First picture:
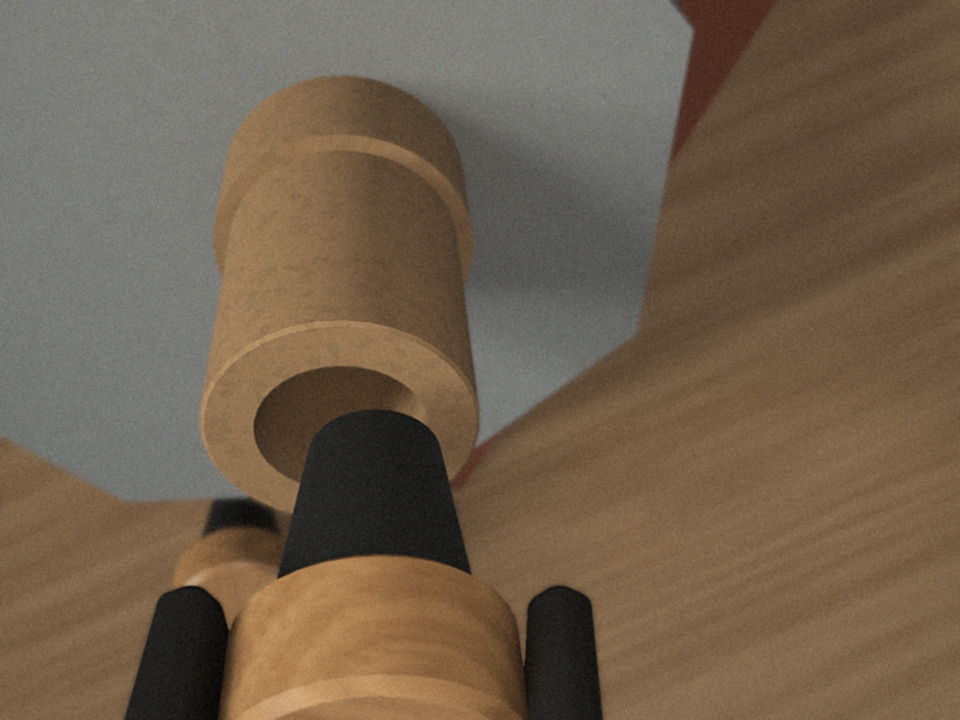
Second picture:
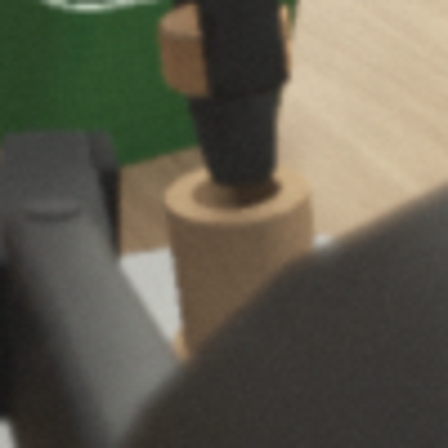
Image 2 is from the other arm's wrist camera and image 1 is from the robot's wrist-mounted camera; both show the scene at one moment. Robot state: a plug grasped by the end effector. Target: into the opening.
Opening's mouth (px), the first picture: (342, 431)
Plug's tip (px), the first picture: (375, 456)
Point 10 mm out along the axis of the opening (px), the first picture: (341, 506)
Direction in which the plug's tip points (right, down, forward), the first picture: [-0.08, -0.66, 0.75]
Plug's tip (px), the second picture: (242, 173)
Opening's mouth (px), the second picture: (236, 190)
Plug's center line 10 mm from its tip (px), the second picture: (236, 125)
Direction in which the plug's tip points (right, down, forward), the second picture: [0.17, 0.94, 0.31]
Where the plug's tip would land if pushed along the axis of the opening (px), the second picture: (245, 196)
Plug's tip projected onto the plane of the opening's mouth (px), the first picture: (374, 421)

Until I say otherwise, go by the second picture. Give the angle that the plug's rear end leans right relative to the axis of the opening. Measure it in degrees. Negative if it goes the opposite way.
-0.7

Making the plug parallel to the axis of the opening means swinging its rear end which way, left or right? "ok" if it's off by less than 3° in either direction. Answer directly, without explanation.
ok

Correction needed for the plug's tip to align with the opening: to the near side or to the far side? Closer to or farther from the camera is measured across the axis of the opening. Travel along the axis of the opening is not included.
Far side

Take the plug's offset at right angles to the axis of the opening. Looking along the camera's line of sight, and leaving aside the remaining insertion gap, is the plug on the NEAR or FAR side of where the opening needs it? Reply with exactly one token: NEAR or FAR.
NEAR

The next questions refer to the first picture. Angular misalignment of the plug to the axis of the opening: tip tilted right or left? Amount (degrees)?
0.7° right
